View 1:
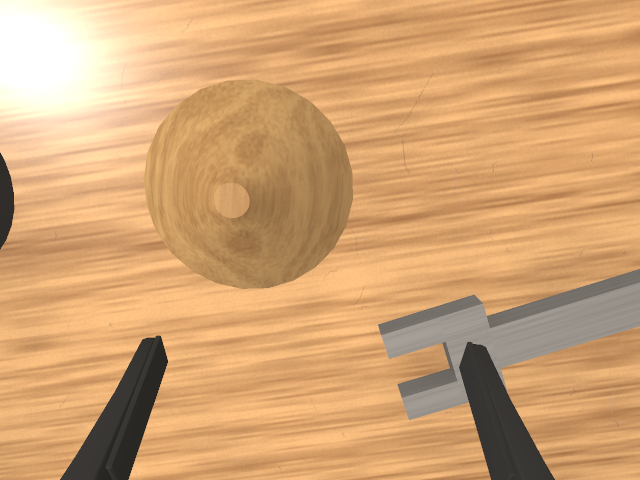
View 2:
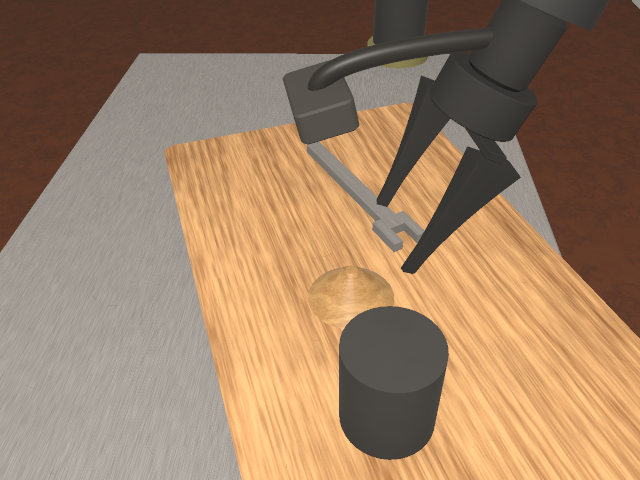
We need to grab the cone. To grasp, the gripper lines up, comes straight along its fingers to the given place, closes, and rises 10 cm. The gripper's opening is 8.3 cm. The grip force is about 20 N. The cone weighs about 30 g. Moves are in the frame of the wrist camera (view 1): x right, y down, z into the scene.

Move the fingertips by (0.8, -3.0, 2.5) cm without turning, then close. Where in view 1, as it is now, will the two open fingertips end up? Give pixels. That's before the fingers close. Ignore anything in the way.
(215, 239) and (463, 245)

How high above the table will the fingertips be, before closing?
1.1 cm

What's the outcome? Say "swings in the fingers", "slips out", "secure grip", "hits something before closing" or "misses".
hits something before closing

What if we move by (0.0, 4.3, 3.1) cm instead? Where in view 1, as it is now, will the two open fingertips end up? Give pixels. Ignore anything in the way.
(195, 450) and (434, 455)

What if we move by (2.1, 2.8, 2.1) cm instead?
(252, 418) and (507, 423)
